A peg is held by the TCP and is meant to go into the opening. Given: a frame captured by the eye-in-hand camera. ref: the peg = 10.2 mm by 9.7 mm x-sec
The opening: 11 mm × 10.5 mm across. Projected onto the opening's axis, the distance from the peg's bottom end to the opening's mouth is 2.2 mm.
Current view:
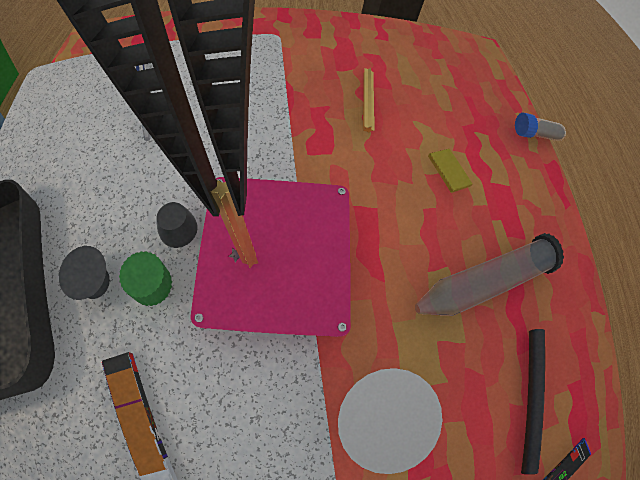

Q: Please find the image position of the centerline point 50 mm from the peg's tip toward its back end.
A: (236, 225)
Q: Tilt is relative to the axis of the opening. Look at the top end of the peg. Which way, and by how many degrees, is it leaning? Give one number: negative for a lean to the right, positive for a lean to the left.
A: +5°
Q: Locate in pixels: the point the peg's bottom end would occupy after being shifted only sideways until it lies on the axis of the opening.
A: (235, 253)
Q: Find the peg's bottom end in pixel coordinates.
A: (250, 261)
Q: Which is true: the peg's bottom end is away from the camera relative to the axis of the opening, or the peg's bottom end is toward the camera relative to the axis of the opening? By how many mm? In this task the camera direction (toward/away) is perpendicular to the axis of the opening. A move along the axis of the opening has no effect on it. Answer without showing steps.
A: Toward, 7.3 mm
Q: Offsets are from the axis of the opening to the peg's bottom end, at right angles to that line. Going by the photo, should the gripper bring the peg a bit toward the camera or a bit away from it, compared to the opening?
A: A bit away from the camera, 7.3 mm.
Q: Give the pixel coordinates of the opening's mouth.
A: (236, 254)
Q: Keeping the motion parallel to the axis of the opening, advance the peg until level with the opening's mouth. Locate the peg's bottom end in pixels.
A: (250, 262)
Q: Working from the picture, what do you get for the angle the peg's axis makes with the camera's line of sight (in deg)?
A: 23°
